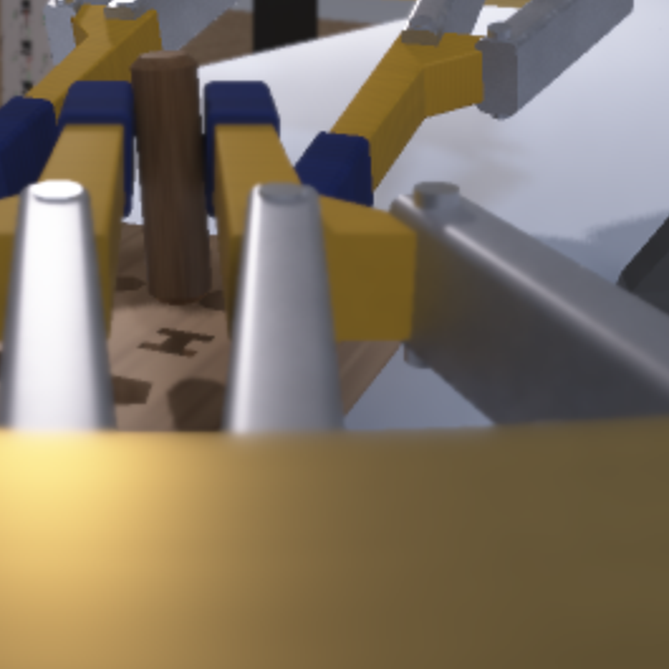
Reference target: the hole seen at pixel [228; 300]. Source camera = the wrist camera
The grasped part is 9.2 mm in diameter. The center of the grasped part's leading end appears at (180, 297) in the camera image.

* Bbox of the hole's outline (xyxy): [197, 290, 259, 311]
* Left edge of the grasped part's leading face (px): (158, 298)
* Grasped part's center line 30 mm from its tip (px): (165, 88)
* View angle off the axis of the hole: 70 deg
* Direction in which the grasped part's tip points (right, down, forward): [0.07, 0.98, 0.18]
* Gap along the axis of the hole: 7.1 mm
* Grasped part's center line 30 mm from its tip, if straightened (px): (181, 88)
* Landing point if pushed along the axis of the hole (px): (180, 343)

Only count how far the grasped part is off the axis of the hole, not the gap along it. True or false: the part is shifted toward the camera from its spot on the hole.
True

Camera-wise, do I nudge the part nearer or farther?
farther

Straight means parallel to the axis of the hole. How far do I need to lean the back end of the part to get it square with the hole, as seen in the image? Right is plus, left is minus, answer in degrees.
4°

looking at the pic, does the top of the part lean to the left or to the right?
left
